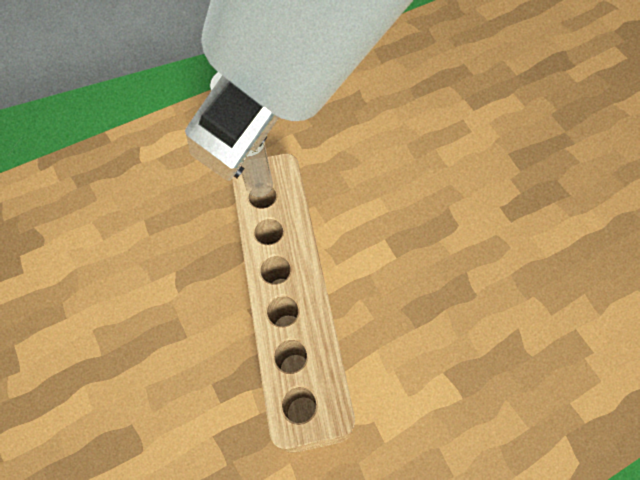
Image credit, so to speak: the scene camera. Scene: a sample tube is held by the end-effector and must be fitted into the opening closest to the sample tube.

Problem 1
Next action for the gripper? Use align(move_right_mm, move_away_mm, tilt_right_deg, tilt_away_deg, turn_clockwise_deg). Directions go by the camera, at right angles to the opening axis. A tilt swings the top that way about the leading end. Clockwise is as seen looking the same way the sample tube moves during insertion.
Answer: align(0.2, -0.1, 0, 0, 0)
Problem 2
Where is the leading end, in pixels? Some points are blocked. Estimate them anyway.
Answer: (259, 185)
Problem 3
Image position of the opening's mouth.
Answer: (262, 195)
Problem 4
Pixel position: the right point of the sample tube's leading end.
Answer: (271, 183)
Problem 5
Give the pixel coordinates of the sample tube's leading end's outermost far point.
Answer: (257, 175)
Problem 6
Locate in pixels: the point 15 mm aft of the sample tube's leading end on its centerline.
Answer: (255, 168)
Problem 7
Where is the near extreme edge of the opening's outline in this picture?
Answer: (265, 207)
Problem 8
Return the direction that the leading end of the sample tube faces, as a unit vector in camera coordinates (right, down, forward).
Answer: [0.02, 0.44, 0.90]
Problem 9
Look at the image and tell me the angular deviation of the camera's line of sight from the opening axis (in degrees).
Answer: 32
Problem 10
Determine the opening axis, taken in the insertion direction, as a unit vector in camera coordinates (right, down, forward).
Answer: [0.02, 0.44, 0.90]
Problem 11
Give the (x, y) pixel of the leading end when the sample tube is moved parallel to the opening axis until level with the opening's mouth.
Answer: (261, 195)
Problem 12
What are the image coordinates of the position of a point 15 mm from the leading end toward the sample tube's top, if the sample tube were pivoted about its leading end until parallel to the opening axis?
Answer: (255, 168)
